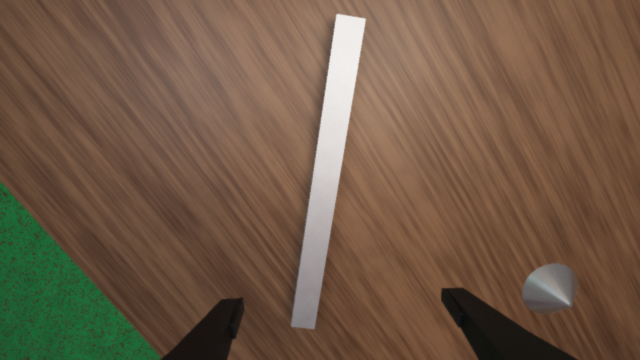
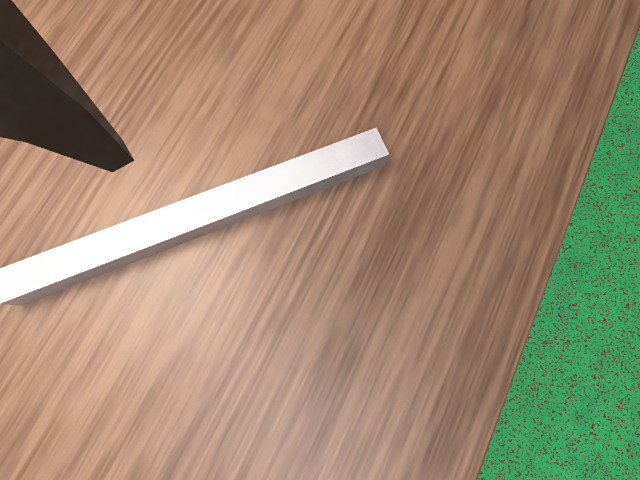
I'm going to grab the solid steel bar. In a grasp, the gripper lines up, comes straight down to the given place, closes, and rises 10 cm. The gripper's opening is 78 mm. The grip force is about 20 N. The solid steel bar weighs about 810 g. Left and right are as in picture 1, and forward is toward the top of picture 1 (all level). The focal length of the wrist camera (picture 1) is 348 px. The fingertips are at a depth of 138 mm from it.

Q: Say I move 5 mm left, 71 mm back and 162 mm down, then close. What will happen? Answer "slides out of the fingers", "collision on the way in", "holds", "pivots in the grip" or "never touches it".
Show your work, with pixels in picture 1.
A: Open fingertips: (275, 269) and (363, 265)
Their height above the table: 8 mm
Way in: clear.
The fingers overlap it by 10 mm from their tips.
Width at the pads: 21 mm
Once gripped, the pads press on it about 10° from head-on.
Weight: about 810 g
Center of mass: (324, 185), 77 mm horizontally from the middle of where it's gripped
That's more twist than the pads can resist.
Answer: pivots in the grip

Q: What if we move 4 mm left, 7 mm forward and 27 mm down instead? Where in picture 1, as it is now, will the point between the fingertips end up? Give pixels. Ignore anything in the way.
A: (329, 253)
